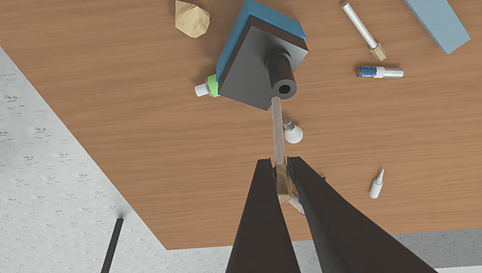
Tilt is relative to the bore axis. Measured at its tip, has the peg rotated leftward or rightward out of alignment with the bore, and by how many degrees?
Rightward, 5°
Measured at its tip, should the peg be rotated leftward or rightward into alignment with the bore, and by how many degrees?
Leftward, 5°
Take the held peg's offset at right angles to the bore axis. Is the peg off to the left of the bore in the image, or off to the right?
It's off to the left.
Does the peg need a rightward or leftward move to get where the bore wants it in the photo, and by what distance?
Rightward, 6.9 mm
